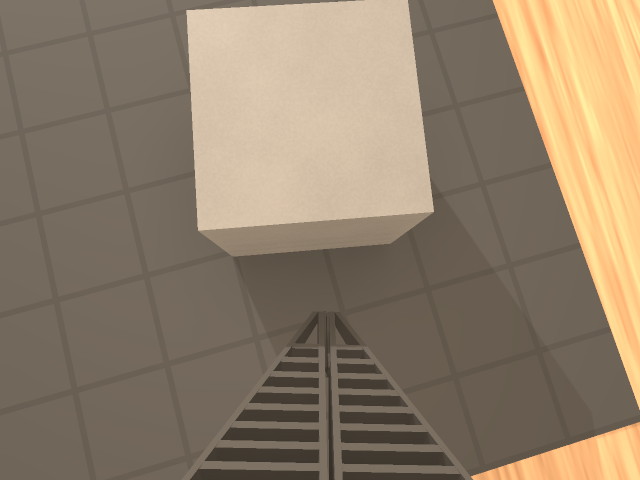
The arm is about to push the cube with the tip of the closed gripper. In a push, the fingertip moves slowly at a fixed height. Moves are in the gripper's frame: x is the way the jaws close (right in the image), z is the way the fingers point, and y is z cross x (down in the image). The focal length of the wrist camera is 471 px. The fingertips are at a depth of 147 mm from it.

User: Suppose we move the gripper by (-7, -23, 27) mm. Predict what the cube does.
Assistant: It slides along with almost no turn.
